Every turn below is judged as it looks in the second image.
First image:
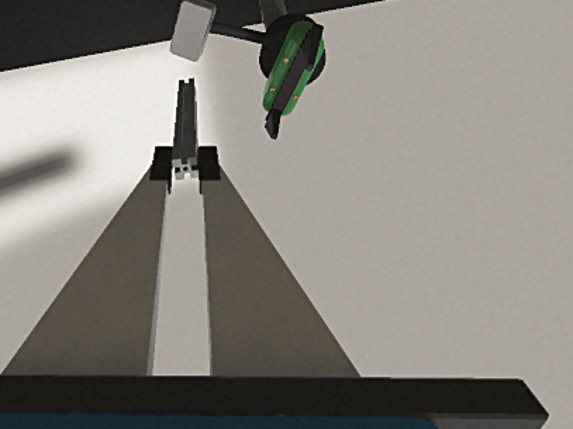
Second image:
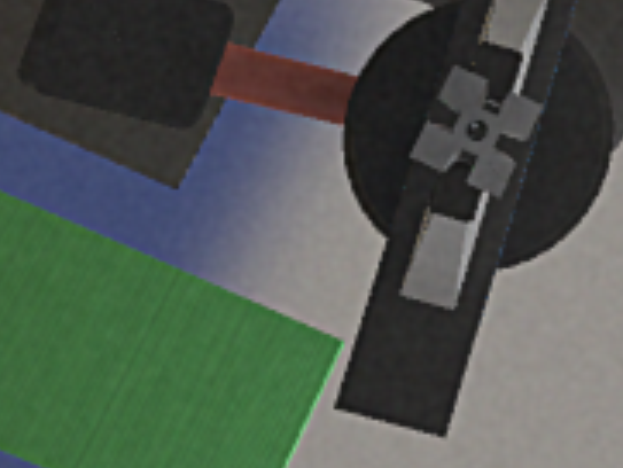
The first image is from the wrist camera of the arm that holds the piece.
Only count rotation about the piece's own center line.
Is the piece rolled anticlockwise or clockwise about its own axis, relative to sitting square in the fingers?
clockwise
